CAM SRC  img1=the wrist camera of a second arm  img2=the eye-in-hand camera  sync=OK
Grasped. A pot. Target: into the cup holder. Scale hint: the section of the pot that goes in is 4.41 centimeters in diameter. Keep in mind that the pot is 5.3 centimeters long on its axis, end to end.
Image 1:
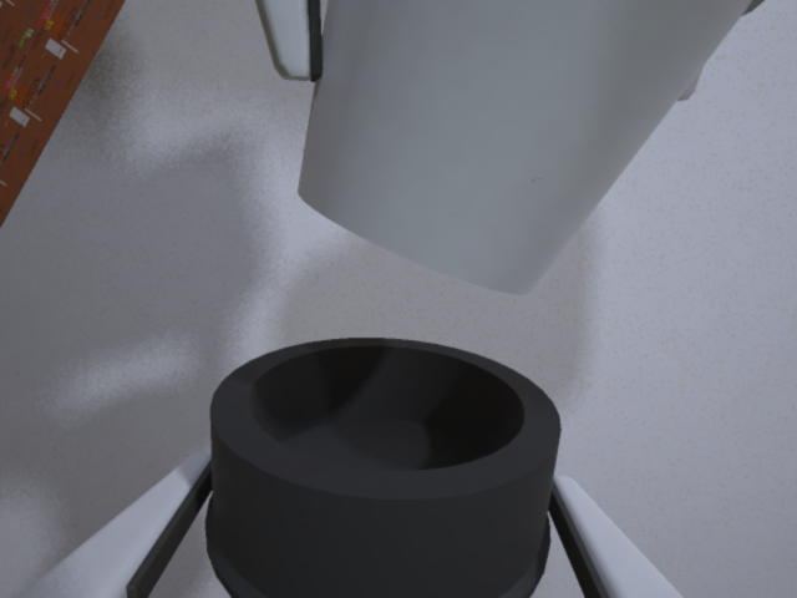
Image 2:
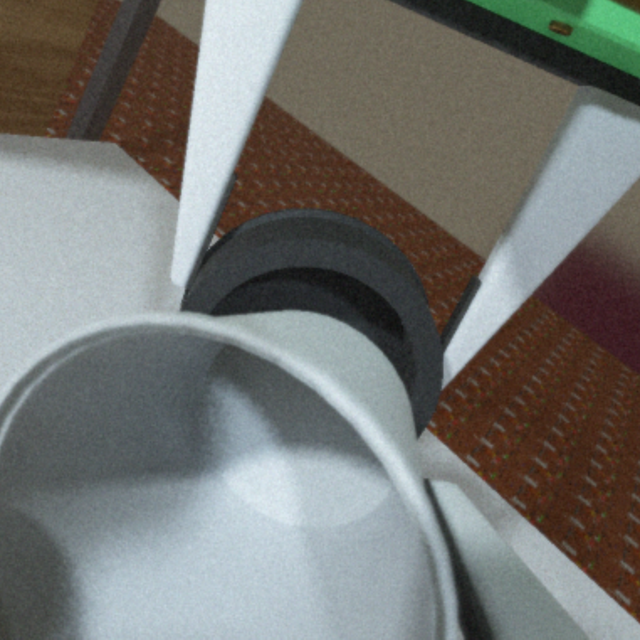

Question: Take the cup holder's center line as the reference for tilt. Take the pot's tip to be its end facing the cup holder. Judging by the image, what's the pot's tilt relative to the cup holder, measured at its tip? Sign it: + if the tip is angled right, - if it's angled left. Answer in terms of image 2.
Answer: 16°
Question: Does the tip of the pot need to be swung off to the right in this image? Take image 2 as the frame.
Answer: No.
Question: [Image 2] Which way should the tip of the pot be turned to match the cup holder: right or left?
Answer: Left
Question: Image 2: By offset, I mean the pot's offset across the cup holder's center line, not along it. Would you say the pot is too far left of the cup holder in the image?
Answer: Yes
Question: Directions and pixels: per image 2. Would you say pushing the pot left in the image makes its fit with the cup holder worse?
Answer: Yes
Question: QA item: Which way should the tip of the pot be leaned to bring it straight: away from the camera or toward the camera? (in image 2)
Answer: The tip should be leaned 10° toward the camera.
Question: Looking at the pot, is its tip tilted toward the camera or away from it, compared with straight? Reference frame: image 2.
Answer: away
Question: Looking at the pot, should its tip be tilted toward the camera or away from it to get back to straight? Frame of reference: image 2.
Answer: toward
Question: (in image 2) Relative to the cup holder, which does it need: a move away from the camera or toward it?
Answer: away
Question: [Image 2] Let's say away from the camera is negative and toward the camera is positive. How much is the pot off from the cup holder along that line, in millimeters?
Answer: +6.5 mm
